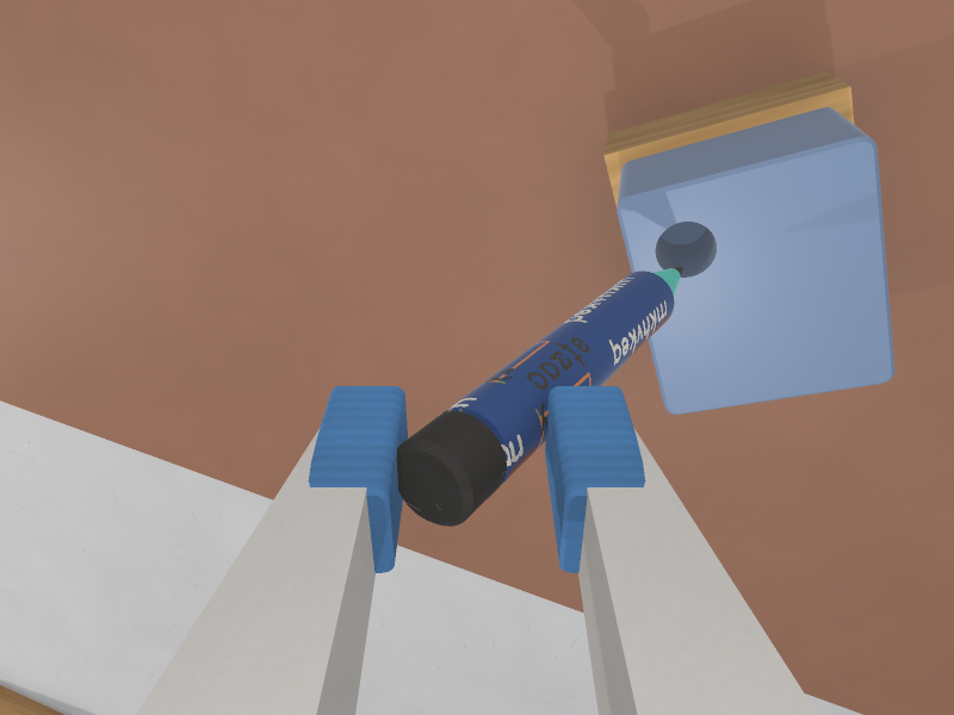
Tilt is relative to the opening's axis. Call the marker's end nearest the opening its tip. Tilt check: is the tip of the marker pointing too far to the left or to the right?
right
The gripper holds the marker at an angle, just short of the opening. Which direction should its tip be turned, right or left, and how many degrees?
Left, 19 degrees
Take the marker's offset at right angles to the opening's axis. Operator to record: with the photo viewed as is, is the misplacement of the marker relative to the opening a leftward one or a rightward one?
Leftward
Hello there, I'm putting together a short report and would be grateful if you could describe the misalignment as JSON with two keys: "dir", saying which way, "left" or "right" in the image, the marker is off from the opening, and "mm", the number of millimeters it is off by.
{"dir": "left", "mm": 2}
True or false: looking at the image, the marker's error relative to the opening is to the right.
False
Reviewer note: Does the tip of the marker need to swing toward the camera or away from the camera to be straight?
The tip needs to swing 9° toward the camera.
